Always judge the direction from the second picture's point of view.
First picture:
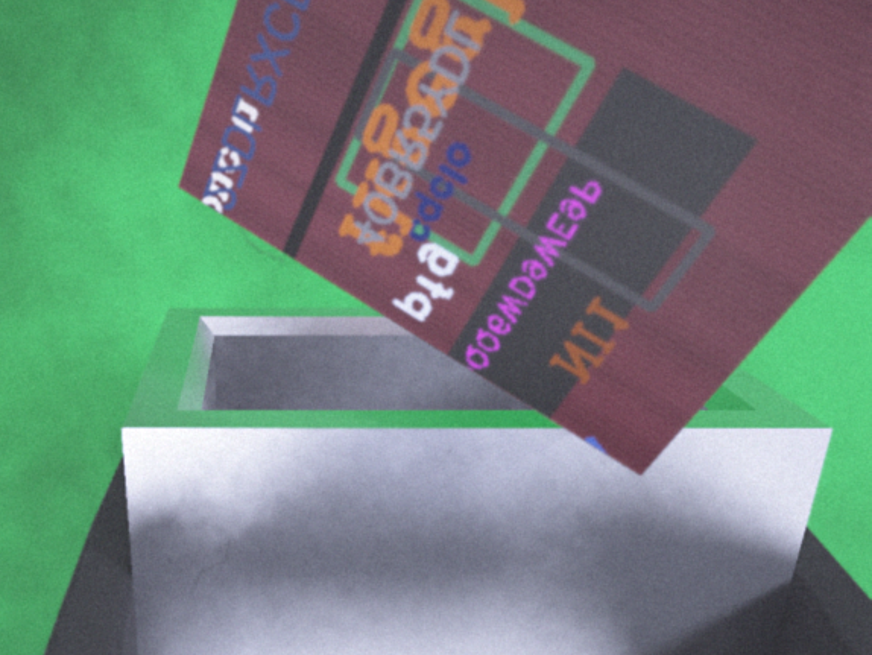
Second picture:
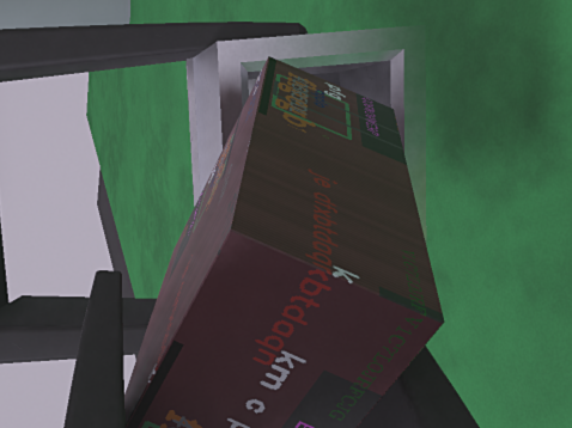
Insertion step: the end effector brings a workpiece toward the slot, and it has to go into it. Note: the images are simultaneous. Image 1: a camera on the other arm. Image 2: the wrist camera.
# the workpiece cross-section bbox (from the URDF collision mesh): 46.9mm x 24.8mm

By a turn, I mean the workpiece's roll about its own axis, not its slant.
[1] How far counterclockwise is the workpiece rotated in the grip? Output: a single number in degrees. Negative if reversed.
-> -18
